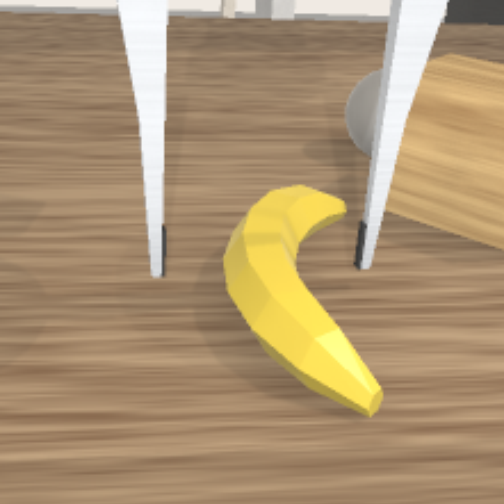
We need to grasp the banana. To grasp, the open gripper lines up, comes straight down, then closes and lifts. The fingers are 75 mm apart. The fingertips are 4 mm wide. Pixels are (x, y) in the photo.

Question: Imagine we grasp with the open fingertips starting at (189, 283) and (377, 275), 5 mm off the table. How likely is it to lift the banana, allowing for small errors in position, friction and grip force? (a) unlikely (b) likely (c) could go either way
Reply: b
